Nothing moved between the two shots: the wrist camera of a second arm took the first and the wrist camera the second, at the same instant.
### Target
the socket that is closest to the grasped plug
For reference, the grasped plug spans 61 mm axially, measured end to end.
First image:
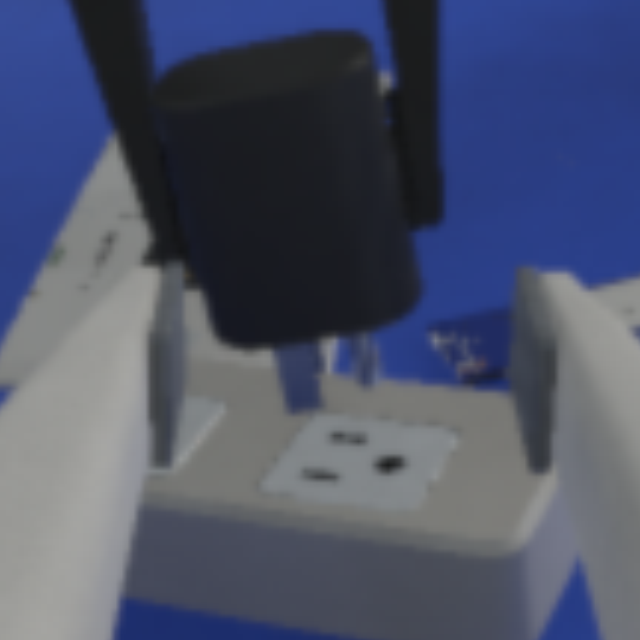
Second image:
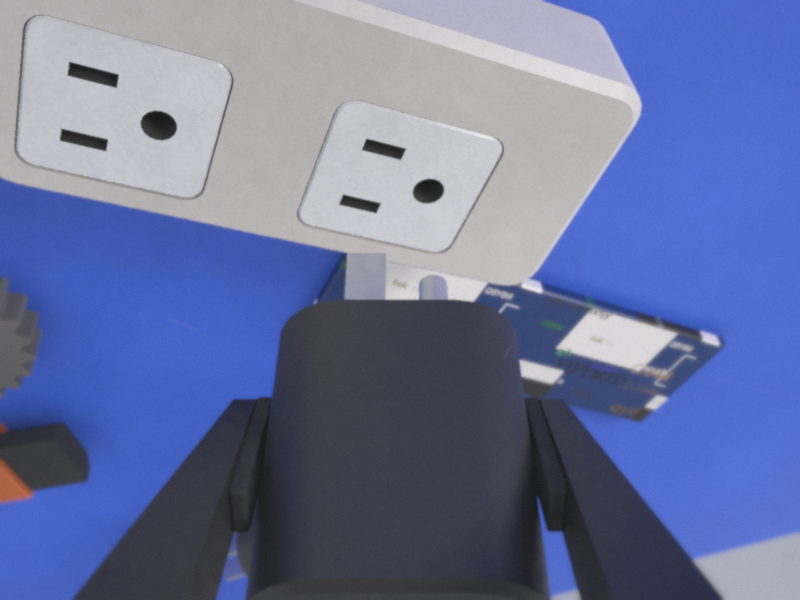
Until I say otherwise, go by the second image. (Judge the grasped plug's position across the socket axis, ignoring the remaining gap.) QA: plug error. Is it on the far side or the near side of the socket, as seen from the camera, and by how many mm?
Far side, 5.6 mm
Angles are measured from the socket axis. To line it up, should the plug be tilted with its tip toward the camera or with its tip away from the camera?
Tilt it 2° with its tip toward the camera.
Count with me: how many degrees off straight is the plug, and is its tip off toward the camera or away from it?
2 degrees, away from the camera.
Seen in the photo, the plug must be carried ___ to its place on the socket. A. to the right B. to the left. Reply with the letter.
A
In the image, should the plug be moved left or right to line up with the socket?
Right
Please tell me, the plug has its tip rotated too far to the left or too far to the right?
Too far to the right.
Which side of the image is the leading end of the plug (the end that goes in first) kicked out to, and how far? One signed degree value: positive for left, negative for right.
-5°
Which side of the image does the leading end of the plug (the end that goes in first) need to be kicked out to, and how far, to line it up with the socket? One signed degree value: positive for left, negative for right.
5°
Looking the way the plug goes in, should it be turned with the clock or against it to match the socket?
With it
